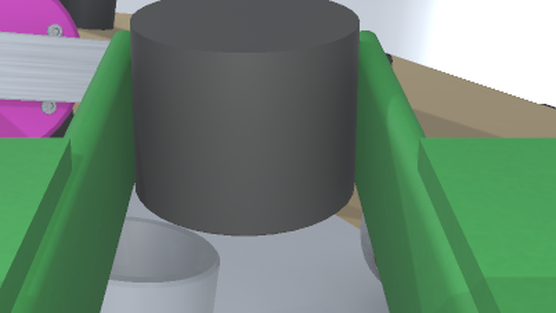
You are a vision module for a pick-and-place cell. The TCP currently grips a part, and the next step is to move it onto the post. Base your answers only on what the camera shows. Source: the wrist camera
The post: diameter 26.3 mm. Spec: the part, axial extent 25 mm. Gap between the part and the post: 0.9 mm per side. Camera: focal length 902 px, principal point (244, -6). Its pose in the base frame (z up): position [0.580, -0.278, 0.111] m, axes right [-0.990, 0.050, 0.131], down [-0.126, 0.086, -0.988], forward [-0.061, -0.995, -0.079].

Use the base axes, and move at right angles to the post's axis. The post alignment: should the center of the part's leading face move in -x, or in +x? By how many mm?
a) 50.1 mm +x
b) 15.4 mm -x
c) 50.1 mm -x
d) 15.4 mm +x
d
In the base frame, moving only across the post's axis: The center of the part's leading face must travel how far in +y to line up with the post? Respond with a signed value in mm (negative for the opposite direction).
3.1
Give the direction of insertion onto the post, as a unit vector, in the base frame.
[0.00, 0.00, -1.00]
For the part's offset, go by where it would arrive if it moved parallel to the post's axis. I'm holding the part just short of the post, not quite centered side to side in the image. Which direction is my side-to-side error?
Rightward.
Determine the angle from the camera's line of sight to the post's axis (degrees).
69°
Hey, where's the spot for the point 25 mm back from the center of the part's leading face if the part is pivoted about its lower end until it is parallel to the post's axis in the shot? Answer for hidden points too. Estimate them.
(267, 14)
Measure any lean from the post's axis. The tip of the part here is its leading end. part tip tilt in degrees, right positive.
8
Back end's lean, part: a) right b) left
b
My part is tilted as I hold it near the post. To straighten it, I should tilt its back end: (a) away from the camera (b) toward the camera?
a
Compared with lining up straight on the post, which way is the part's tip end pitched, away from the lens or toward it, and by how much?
Away from the lens, 10°
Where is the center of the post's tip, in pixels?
(130, 246)
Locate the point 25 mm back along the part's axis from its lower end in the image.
(244, 18)
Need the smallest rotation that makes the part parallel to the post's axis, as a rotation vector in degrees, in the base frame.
[9, -8, 0]
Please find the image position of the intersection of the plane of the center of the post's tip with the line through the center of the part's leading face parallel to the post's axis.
(235, 250)
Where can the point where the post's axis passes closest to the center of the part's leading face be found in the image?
(139, 176)
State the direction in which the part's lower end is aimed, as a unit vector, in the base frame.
[-0.14, -0.16, -0.98]
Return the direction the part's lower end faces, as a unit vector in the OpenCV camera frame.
[0.00, 0.97, 0.25]
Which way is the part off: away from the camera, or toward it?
away
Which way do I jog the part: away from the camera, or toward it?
toward
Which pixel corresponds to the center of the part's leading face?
(244, 182)
